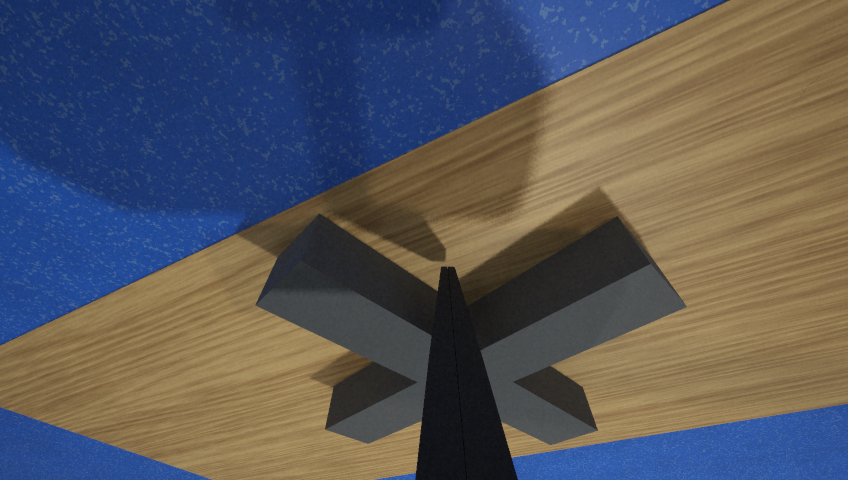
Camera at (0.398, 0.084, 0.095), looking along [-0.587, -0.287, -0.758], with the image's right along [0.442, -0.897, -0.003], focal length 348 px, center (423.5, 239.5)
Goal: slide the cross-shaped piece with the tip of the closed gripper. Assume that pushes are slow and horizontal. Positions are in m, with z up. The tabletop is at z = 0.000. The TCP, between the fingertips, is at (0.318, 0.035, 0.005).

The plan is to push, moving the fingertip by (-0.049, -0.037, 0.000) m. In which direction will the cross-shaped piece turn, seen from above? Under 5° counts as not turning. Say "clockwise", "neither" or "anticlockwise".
neither
